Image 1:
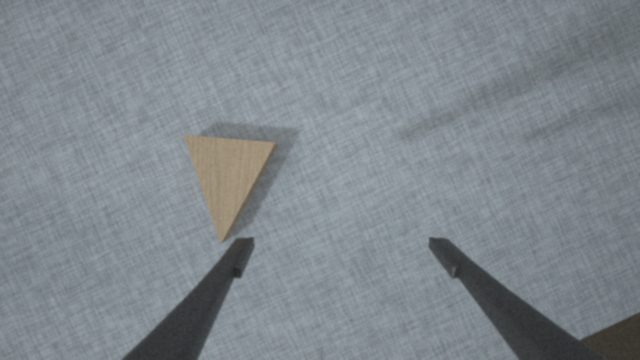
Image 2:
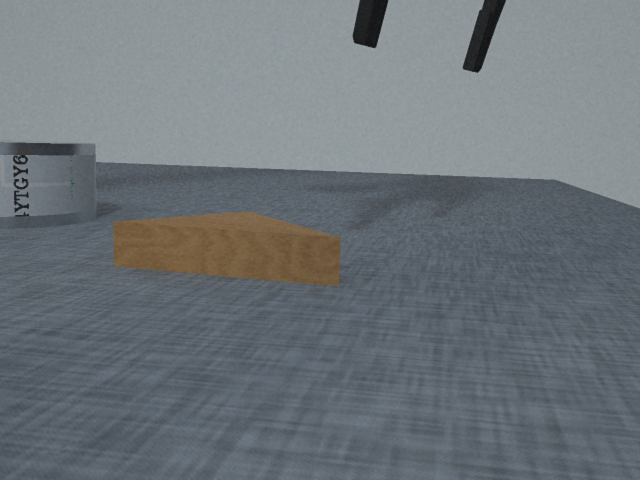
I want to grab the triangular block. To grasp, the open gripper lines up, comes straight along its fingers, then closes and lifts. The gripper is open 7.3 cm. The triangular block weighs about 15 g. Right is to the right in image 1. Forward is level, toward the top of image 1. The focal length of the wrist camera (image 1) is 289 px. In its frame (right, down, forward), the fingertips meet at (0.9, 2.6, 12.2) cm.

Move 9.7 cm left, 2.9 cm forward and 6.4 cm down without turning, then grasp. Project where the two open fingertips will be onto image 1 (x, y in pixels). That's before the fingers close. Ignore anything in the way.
(125, 175) and (239, 175)

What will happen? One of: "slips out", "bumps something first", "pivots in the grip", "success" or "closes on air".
bumps something first

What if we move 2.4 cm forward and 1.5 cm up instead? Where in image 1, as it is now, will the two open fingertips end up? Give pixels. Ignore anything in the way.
(245, 185) and (444, 186)

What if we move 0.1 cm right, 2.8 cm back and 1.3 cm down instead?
(261, 296) and (418, 296)
